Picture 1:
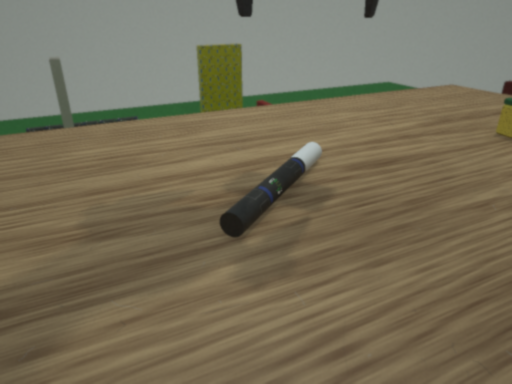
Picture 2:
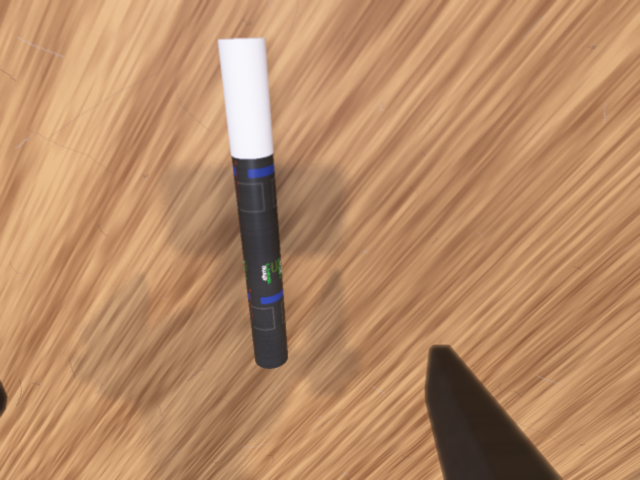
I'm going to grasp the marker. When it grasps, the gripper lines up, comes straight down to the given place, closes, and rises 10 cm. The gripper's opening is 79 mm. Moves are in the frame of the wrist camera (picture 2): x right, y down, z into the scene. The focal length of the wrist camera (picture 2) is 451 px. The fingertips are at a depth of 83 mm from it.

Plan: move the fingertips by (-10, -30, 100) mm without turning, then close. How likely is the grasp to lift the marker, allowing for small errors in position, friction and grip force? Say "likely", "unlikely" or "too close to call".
too close to call

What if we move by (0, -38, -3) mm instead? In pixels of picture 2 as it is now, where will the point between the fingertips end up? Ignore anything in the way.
(208, 166)

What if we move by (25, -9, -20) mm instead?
(360, 350)

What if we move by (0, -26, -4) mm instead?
(208, 233)

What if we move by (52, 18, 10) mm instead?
(473, 442)

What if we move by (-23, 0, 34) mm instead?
(155, 334)

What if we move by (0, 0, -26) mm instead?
(165, 432)

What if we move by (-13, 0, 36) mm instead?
(197, 333)
